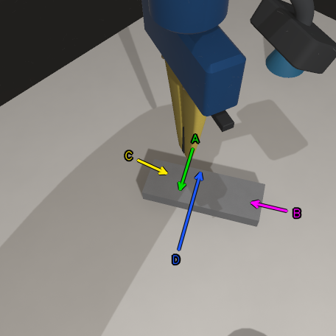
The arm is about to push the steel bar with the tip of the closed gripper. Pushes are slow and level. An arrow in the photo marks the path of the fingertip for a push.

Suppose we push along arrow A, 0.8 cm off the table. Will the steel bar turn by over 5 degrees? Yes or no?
Yes
